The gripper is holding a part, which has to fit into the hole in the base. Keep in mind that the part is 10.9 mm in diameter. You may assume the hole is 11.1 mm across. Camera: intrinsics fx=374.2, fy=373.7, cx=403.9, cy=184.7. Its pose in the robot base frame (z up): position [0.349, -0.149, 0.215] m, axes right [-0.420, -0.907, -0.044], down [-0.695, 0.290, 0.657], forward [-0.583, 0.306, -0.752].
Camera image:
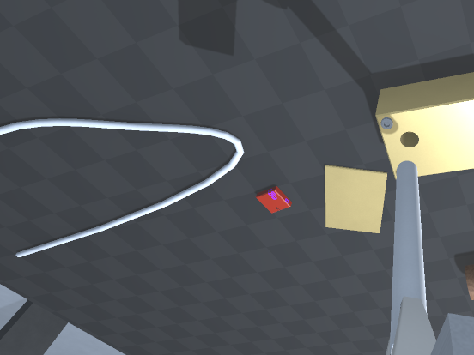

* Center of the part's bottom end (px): [407, 170]
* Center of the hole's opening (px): [409, 139]
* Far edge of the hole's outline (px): [409, 147]
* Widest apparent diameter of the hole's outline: 19 px
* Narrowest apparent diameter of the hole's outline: 16 px
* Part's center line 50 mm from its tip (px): [407, 225]
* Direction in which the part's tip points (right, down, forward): [0.00, -0.49, 0.87]
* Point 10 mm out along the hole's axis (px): [409, 149]
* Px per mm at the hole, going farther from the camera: 1.4
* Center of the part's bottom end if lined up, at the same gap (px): [407, 170]
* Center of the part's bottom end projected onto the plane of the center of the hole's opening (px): [409, 138]
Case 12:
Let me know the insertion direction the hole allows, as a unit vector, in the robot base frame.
[0.00, 0.00, -1.00]
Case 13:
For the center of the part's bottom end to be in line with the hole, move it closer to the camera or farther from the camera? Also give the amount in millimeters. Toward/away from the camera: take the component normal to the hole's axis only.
Farther, 0.6 mm
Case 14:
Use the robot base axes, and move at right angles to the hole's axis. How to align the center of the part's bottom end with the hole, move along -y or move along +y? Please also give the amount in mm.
-y, 0.1 mm
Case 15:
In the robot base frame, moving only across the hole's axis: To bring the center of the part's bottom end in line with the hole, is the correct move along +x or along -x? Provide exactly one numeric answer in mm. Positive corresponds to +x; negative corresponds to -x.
-0.7
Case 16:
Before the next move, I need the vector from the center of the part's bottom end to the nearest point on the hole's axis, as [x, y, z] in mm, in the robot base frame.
[-0.7, -0.1, 0.0]
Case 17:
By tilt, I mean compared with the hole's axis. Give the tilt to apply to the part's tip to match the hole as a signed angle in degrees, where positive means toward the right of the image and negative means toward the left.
+2°
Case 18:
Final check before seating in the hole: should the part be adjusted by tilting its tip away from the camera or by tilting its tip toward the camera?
It should be adjusted by tilting its tip 12° toward the camera.
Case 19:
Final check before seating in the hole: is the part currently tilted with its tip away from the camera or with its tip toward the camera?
It is tilted with its tip 12° away from the camera.
